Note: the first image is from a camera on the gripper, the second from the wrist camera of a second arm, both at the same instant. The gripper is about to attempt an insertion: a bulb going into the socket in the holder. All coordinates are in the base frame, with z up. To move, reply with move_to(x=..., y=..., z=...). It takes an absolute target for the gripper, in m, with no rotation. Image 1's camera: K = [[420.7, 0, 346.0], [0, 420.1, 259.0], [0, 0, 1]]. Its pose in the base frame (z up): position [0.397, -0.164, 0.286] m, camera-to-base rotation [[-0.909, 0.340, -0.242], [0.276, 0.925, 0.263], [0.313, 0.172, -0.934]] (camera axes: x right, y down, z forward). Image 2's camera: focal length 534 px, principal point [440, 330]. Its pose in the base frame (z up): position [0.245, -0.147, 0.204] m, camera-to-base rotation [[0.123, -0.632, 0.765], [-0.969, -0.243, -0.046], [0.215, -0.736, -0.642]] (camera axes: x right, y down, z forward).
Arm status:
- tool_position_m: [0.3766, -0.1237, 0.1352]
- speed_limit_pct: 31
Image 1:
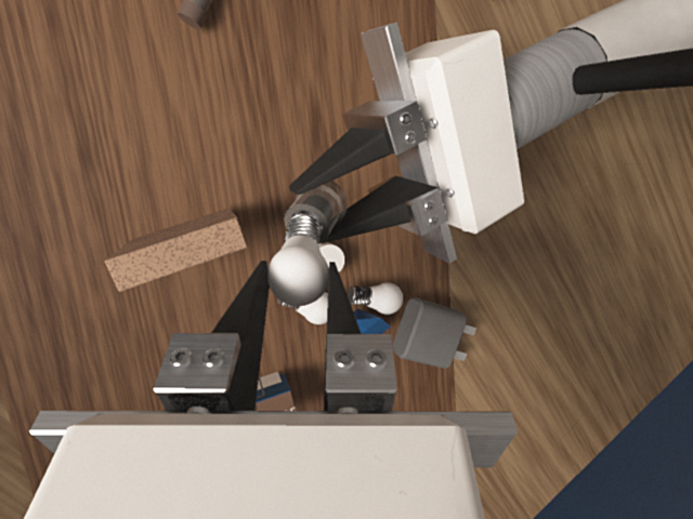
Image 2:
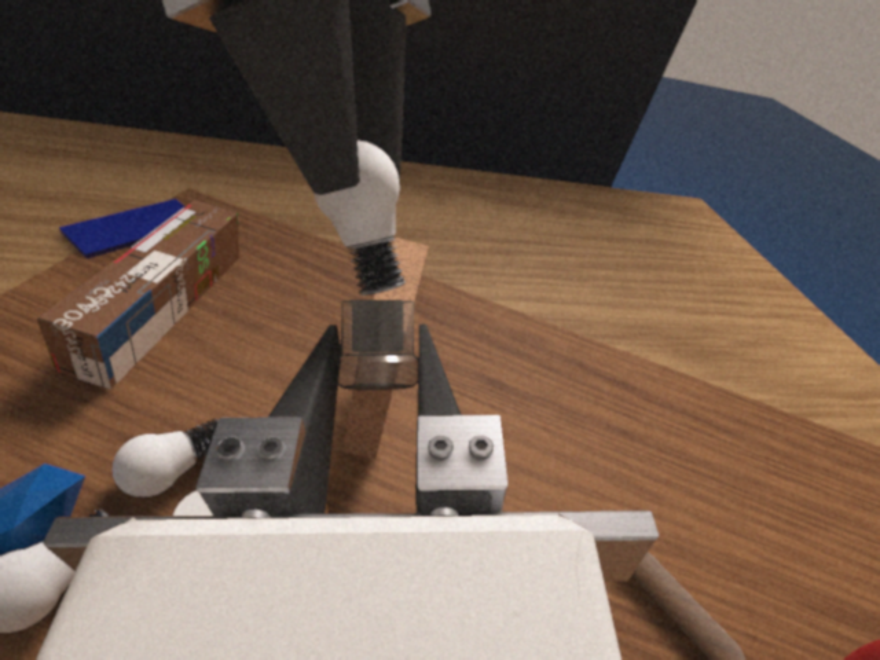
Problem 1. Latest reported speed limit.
31%
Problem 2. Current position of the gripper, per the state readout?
[0.3766, -0.1237, 0.1352]
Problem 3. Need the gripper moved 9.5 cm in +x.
move_to(x=0.4716, y=-0.1237, z=0.1352)
